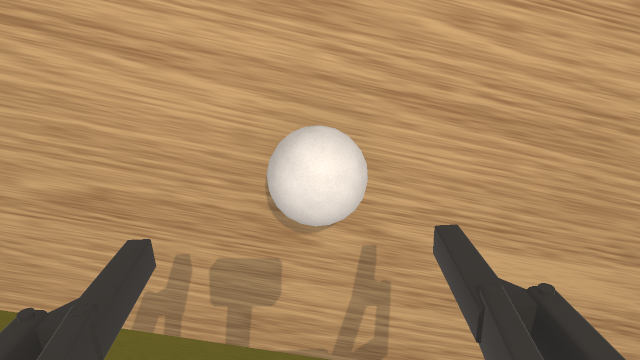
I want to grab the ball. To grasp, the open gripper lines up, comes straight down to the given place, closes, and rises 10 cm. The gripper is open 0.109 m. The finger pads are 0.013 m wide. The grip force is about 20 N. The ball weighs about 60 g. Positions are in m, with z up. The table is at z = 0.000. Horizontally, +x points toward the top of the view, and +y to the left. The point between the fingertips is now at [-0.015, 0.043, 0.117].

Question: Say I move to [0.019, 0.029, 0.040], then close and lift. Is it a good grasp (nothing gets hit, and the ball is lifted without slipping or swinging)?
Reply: No

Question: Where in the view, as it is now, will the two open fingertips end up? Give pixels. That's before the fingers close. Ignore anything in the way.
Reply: [218, 117] and [428, 108]

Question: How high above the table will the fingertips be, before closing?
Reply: 0.040 m
